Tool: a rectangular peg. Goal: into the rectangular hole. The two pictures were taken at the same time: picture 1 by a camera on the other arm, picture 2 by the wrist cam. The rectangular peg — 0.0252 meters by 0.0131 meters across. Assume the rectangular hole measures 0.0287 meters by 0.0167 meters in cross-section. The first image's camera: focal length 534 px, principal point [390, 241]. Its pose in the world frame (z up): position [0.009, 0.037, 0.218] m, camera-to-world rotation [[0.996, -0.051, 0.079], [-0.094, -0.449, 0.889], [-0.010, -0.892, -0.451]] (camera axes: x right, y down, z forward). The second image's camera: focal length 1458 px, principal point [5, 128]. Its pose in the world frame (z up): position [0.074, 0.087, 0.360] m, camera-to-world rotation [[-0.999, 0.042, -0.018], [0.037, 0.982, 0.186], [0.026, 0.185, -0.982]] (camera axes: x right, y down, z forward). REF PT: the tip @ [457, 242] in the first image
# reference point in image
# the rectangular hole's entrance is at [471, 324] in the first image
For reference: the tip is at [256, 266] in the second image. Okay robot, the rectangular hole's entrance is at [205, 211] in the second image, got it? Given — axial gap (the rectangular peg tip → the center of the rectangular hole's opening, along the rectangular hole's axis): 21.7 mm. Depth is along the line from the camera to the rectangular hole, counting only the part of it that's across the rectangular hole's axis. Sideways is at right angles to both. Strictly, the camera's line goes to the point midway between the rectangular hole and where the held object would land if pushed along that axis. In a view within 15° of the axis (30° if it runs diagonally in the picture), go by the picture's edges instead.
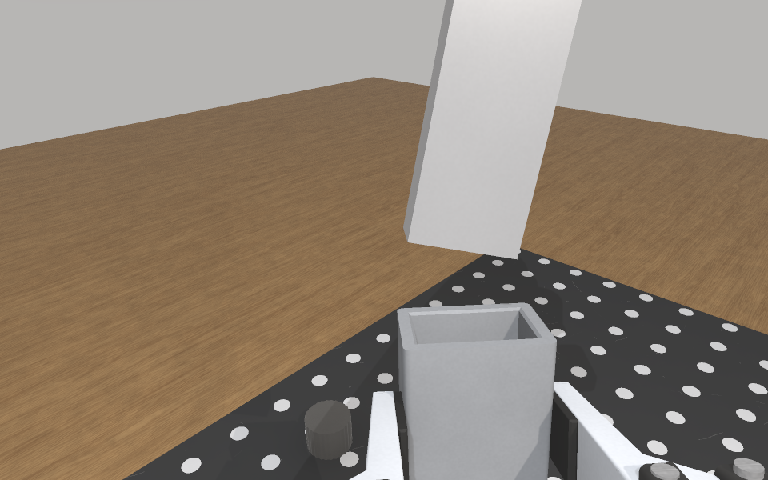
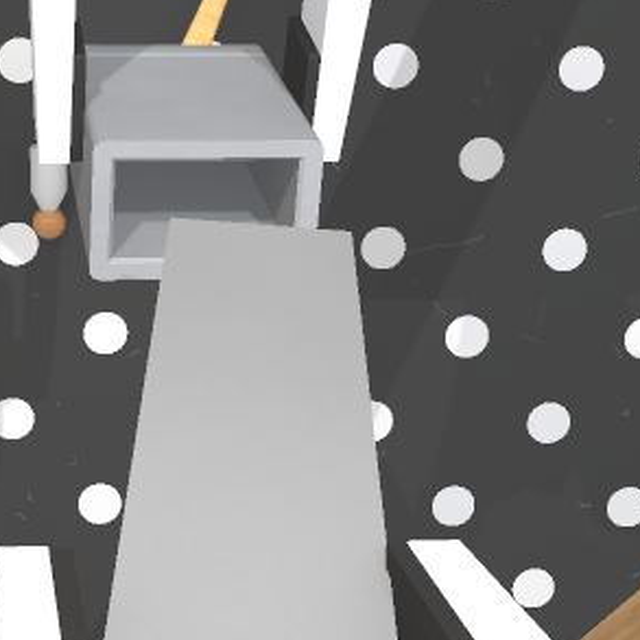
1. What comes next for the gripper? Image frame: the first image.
Tilt the rectangular peg's rear end 11 degrees left and 3 degrees towards the camera, pivoting on its tip. Shift the rectangular peg 3.5 mm right and 1.9 mm away from the camera. Then guide it straight in.
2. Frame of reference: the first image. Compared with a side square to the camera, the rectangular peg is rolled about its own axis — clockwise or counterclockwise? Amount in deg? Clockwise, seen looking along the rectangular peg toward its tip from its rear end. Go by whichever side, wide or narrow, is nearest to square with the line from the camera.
Counterclockwise, 13 degrees
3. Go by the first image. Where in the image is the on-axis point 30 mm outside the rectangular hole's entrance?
[473, 206]
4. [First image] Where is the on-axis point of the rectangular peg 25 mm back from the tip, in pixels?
[481, 136]
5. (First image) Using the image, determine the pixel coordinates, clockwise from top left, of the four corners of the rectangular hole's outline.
[411, 313], [519, 308], [539, 336], [417, 342]
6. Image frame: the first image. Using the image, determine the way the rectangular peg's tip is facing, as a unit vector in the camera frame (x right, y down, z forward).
[-0.17, 0.95, 0.26]
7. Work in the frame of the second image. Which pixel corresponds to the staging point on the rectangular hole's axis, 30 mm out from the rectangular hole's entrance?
[240, 301]
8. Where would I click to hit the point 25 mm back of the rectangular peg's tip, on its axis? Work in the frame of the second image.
[254, 355]
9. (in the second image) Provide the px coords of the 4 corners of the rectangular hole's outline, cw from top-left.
[115, 162], [300, 161], [292, 258], [112, 260]
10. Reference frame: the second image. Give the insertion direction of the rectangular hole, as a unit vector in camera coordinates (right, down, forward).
[-0.03, -0.36, 0.93]
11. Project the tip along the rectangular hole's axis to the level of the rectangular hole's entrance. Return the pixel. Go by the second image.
[230, 204]
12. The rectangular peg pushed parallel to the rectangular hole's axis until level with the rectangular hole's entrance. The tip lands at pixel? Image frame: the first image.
[457, 327]
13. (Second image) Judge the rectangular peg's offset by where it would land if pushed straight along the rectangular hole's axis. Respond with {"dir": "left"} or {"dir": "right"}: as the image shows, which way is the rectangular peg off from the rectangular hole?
{"dir": "right"}
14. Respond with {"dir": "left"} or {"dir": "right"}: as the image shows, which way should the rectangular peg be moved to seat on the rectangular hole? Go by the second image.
{"dir": "left"}
